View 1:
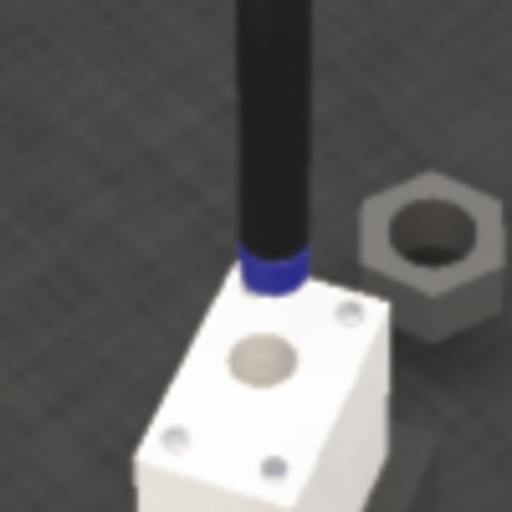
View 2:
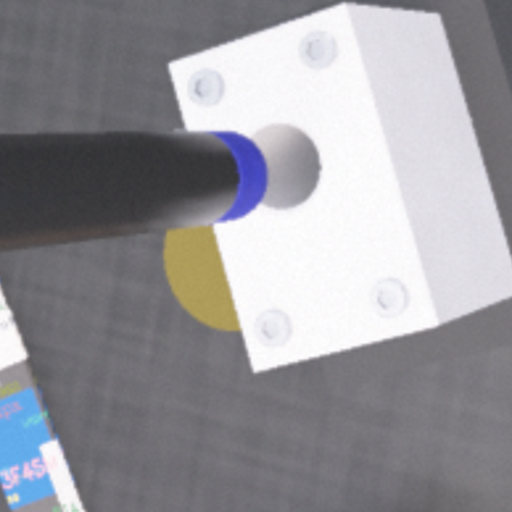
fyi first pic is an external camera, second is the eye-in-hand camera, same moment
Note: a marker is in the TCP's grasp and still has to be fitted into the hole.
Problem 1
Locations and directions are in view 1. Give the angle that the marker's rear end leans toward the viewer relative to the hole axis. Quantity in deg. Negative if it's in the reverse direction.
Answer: 0
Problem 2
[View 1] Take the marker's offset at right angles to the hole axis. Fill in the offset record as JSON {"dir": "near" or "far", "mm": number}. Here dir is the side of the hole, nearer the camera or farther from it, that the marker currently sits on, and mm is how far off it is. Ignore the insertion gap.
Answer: {"dir": "near", "mm": 2.2}
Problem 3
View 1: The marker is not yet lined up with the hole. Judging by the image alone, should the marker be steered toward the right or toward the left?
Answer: Toward the left
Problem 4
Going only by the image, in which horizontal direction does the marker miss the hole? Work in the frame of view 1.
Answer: Rightward
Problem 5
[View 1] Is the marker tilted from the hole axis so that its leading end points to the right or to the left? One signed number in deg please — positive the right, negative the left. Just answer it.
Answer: -1
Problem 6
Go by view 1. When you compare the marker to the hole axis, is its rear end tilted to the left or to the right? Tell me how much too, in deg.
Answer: right, 1 degree
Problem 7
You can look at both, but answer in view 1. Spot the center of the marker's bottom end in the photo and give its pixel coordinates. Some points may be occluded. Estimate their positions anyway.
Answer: (274, 274)
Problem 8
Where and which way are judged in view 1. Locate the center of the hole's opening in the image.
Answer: (262, 357)
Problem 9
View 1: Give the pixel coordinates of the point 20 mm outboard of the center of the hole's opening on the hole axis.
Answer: (260, 286)
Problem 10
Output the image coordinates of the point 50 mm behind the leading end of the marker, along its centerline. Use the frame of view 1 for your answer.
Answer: (274, 79)
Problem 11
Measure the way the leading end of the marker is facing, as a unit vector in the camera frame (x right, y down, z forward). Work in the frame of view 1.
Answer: [0.00, 0.74, 0.67]
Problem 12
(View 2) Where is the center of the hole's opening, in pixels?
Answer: (277, 166)
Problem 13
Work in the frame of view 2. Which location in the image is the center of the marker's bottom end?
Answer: (228, 175)
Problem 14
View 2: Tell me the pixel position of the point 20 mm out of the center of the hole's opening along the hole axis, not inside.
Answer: (222, 172)
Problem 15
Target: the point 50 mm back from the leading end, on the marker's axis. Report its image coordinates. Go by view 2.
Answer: (46, 189)
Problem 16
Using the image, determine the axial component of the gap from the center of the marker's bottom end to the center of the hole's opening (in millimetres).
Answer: 25.9 mm
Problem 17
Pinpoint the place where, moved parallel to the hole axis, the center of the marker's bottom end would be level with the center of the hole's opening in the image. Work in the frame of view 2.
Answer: (299, 167)
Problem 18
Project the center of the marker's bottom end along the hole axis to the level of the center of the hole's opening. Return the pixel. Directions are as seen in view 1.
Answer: (276, 366)
